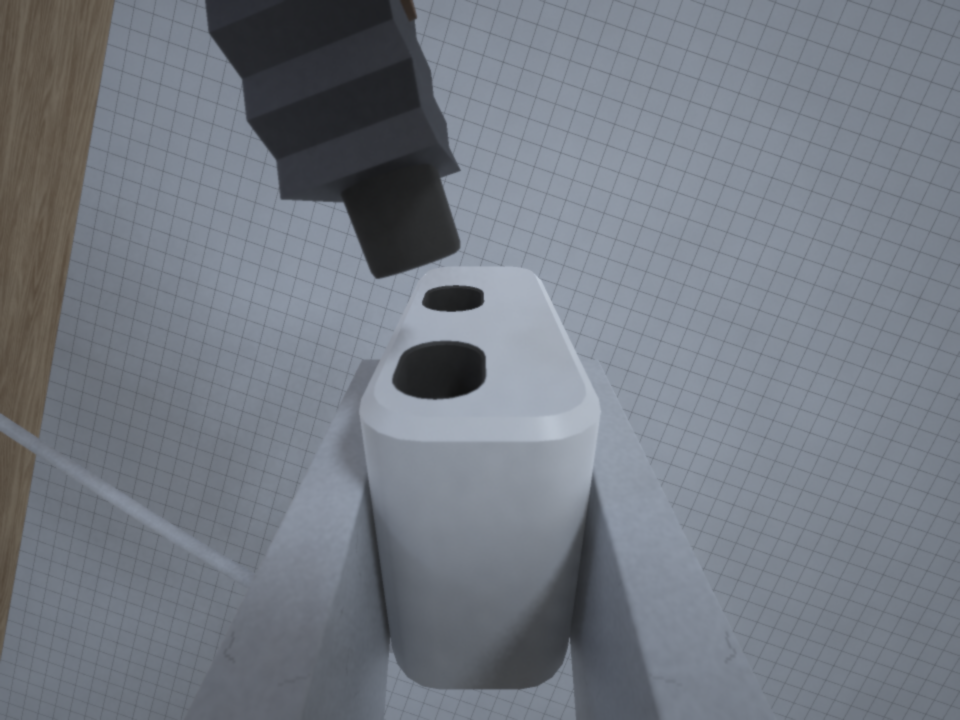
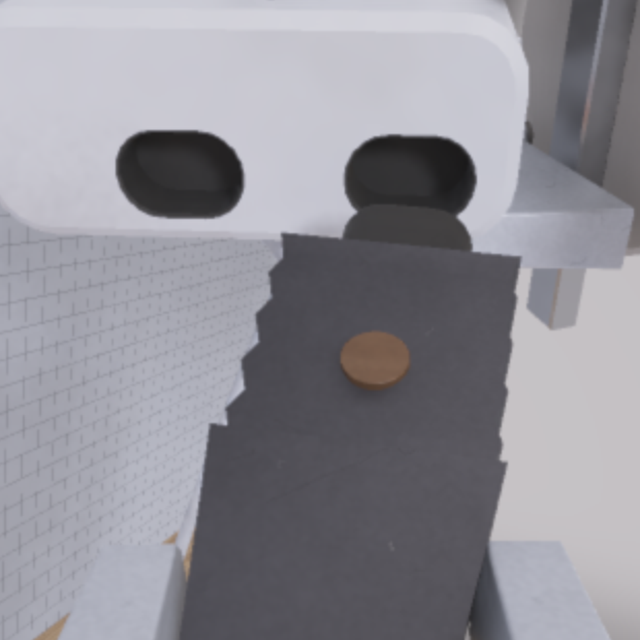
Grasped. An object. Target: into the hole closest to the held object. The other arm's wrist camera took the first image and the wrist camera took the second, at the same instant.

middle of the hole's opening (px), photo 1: (441, 366)
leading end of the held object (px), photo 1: (420, 262)
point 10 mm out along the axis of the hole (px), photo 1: (438, 292)
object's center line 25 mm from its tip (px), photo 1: (336, 23)
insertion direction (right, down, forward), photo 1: [0.00, 0.90, 0.43]
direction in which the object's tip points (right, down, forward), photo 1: [0.30, 0.90, 0.30]
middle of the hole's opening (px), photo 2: (409, 181)
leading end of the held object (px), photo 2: (408, 238)
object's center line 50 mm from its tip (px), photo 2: (334, 605)
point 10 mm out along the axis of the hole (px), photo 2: (409, 210)
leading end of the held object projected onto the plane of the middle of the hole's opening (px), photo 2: (408, 195)
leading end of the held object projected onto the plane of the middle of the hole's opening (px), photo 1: (426, 366)

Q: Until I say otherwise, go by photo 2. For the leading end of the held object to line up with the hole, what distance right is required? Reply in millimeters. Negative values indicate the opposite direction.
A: +0.1

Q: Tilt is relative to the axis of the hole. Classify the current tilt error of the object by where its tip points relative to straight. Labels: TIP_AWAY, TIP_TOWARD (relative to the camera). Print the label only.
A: TIP_TOWARD

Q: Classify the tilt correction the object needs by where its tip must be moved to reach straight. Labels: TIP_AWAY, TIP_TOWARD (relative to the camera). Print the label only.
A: TIP_AWAY

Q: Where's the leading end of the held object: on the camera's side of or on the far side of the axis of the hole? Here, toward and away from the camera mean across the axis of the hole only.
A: far side

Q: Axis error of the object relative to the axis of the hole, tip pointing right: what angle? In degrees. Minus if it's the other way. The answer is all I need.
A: +7

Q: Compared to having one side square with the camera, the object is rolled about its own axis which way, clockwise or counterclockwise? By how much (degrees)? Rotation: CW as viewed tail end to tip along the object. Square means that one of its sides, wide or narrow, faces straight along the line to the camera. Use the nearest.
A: counterclockwise, 7°

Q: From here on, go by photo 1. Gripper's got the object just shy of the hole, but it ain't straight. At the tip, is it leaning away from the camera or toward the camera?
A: Toward

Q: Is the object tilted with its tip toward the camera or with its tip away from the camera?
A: It's tilted 9° with its tip toward the camera.
